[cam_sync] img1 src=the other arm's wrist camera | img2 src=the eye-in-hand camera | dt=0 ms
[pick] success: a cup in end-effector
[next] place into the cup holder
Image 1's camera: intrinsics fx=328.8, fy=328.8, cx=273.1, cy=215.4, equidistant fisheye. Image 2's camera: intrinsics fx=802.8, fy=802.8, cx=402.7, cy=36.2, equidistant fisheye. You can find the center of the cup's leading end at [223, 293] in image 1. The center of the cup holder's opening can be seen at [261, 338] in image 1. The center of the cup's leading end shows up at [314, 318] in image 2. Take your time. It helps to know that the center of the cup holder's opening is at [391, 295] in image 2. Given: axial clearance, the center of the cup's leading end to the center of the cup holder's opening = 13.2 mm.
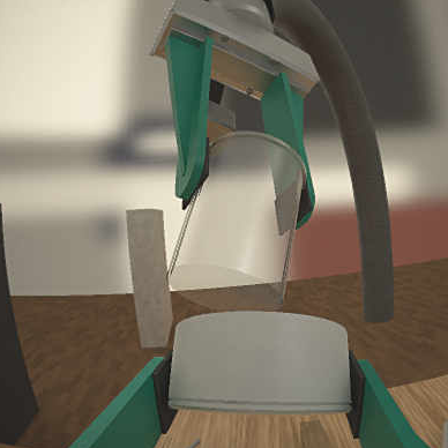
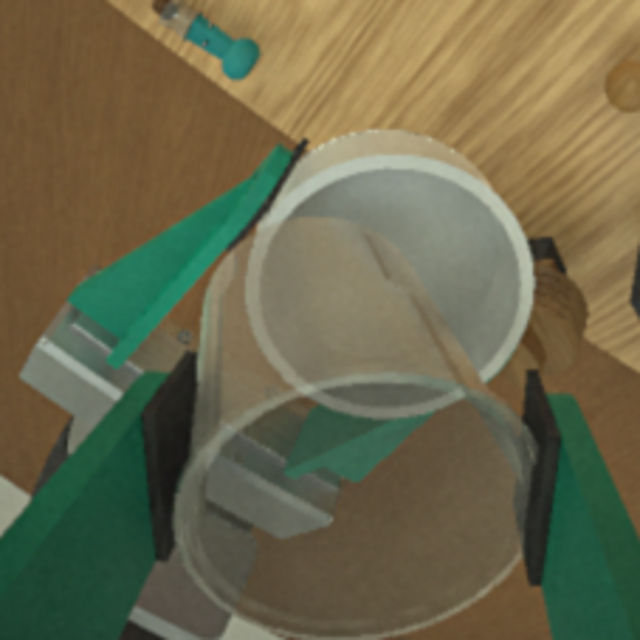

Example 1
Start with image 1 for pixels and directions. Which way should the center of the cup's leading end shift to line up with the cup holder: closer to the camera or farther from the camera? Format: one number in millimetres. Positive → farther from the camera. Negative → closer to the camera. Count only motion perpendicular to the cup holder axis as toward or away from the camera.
6
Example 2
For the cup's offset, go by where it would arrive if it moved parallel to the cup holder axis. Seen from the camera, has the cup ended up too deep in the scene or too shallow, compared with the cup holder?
Too shallow
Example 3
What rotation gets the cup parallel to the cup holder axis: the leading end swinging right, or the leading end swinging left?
right
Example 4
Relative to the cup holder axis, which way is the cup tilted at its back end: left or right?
right
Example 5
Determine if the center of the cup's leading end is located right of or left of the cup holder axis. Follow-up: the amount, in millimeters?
left, 13 mm
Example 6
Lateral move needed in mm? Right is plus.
13 mm
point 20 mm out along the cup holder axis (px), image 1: [262, 284]
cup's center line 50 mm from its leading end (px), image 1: [251, 182]
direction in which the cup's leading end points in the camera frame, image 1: [-0.15, 0.80, -0.59]
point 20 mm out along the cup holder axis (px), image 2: [400, 338]
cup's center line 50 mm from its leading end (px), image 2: [358, 498]
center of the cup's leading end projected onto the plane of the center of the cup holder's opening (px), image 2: [315, 291]
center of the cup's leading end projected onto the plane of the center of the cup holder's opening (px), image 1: [220, 331]
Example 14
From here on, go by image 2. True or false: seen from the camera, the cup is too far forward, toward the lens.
True
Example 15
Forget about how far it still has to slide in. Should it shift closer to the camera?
No
